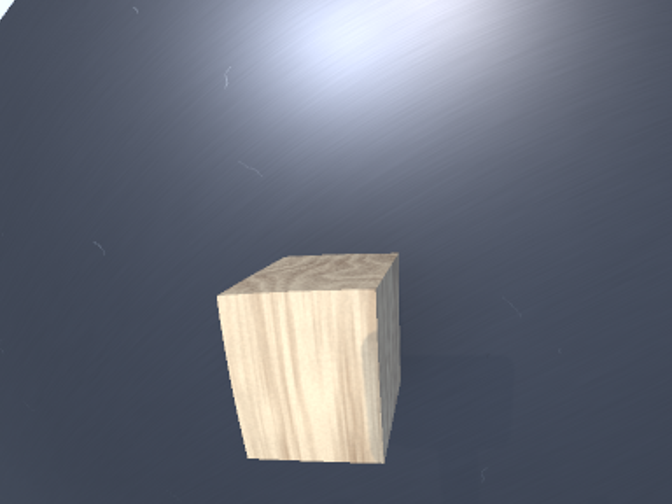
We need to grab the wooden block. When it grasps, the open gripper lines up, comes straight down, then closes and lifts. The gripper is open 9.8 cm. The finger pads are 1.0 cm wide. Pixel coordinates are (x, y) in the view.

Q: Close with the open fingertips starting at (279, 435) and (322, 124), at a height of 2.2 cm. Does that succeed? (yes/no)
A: yes
